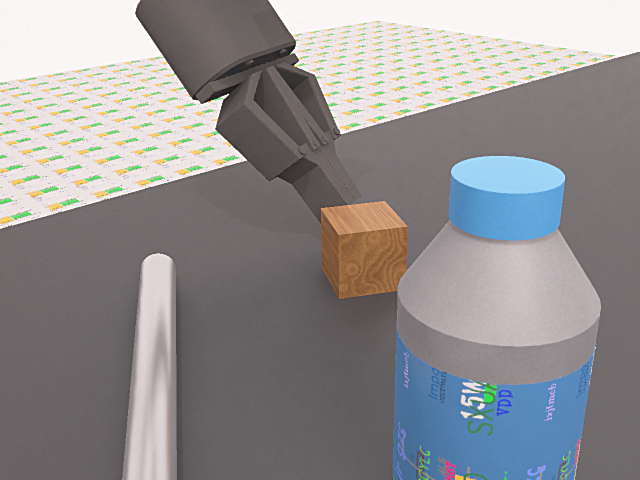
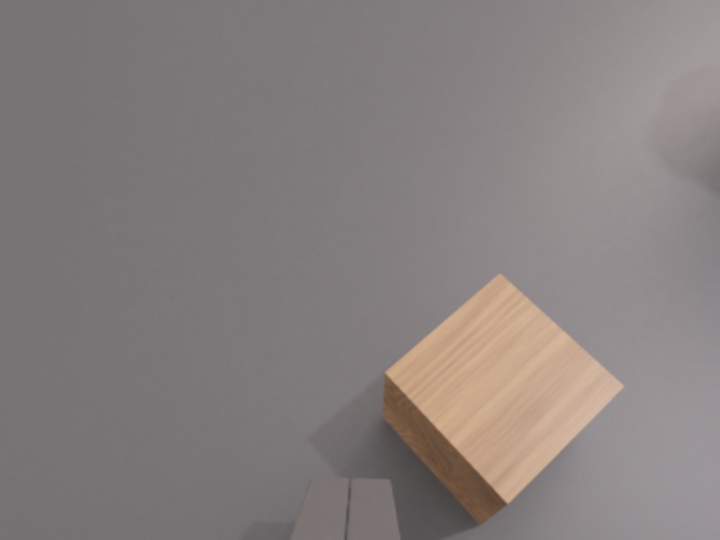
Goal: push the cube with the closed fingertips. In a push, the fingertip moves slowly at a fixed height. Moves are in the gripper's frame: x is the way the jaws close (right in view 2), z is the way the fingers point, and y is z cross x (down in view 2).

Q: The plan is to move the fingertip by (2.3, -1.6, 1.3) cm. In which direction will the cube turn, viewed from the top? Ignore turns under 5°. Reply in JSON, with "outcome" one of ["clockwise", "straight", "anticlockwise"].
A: {"outcome": "straight"}
